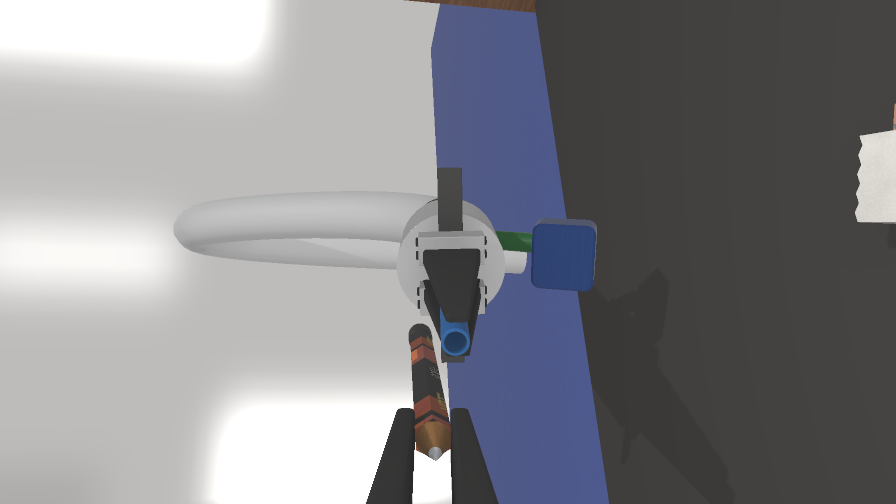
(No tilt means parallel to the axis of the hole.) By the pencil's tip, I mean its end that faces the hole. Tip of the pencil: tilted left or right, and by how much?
Left by 3°
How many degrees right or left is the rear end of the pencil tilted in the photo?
3° right.
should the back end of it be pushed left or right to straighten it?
left
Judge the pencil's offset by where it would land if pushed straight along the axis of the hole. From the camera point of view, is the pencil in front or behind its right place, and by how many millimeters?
In front, 14.7 mm
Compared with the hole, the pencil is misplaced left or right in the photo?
Left
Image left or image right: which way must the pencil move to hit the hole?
Image right
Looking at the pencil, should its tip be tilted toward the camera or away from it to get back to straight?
toward
